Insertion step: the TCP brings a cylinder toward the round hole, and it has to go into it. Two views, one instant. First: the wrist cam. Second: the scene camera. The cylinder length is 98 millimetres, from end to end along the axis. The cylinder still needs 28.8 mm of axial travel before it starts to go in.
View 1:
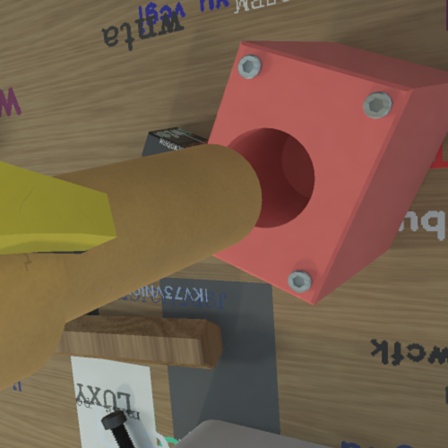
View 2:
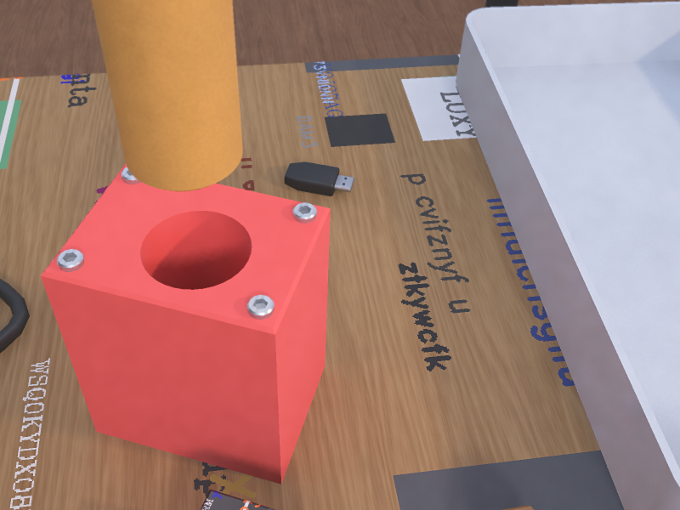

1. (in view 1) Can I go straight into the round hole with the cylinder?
Yes. It's lined up and straight, so guide it straight in.
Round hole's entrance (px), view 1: (263, 178)
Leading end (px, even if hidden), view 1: (213, 196)
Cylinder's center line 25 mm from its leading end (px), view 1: (160, 213)
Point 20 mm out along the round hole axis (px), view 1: (230, 189)
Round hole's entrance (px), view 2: (196, 248)
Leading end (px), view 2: (185, 159)
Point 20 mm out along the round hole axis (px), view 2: (188, 188)
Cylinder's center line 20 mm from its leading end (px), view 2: (174, 84)
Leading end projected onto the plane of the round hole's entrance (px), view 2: (197, 248)
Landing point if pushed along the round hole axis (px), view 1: (262, 179)
